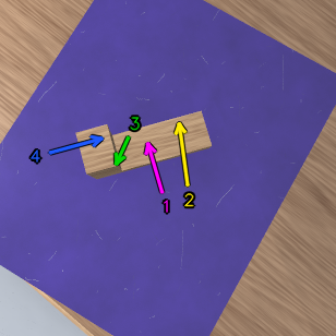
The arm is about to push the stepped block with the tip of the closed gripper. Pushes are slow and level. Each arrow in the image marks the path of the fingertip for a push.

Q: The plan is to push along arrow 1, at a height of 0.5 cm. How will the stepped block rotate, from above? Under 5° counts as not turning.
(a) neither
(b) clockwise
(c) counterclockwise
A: c
